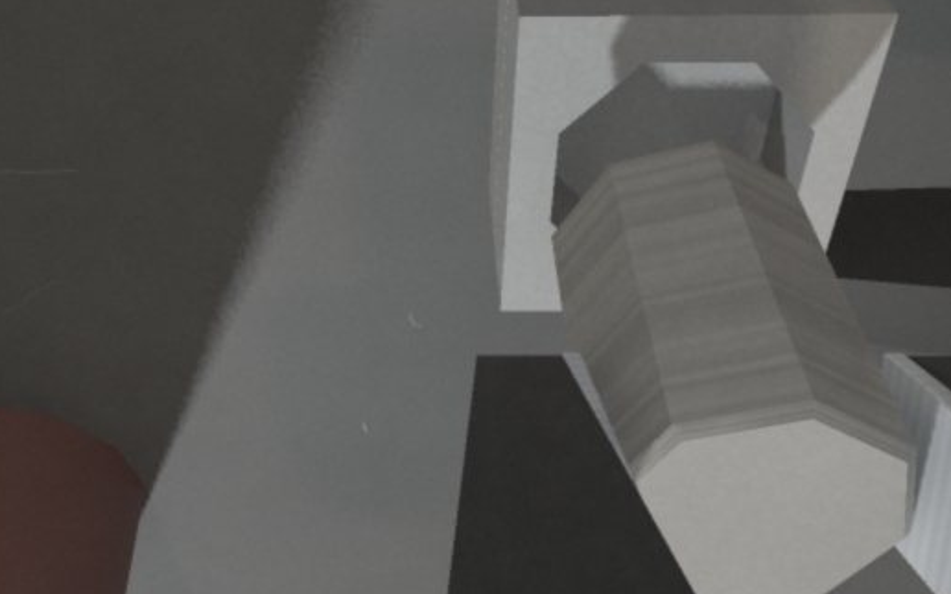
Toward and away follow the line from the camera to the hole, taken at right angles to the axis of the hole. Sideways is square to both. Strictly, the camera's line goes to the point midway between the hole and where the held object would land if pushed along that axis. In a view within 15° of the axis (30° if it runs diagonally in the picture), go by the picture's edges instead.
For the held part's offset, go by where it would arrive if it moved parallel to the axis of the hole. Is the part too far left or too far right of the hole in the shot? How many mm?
Left, 3 mm
